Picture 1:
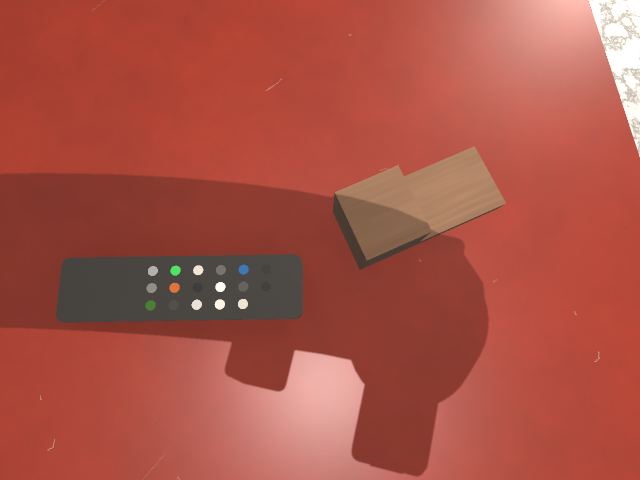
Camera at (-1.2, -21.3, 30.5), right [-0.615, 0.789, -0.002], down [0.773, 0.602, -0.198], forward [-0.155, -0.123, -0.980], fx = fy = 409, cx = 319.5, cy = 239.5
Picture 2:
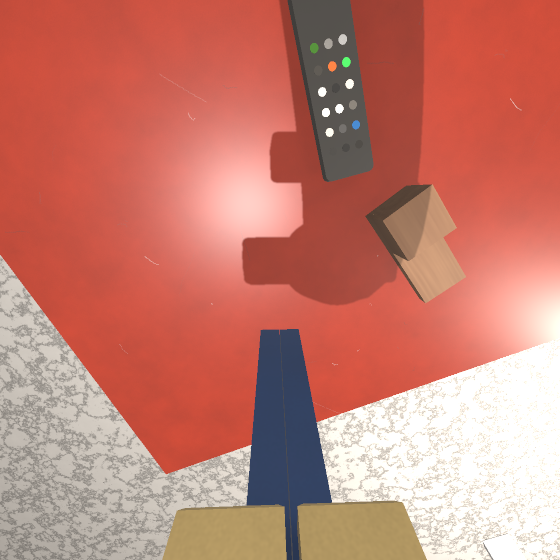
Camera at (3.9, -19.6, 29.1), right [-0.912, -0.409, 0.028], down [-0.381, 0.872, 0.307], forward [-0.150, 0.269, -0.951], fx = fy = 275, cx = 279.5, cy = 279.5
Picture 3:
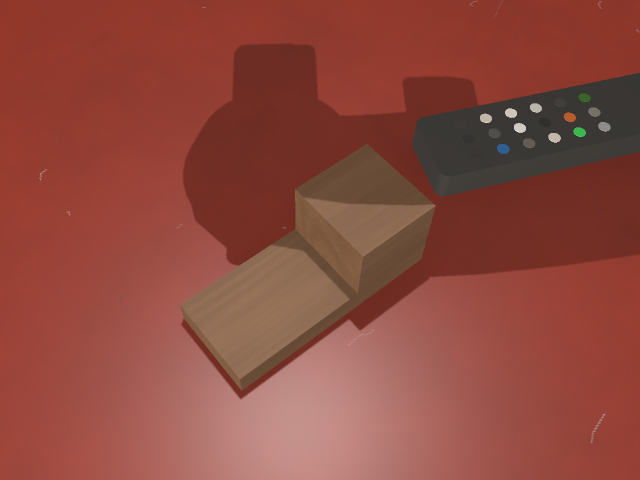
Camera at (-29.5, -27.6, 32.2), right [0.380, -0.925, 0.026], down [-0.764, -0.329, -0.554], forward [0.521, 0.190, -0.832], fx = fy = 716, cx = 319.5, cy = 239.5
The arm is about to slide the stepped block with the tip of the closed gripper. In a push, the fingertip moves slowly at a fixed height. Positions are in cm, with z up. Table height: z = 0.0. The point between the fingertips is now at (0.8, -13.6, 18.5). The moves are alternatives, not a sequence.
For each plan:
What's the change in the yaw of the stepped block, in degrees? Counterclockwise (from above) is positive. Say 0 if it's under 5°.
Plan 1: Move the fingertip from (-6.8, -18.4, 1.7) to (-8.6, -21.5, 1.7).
-20
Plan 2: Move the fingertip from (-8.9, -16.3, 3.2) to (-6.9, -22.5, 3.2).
-23
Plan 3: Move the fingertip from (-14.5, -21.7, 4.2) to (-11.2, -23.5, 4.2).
24
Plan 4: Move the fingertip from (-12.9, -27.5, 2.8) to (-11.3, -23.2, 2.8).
0
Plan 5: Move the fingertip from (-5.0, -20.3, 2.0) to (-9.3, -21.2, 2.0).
-8
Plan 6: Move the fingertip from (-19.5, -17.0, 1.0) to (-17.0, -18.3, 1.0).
0
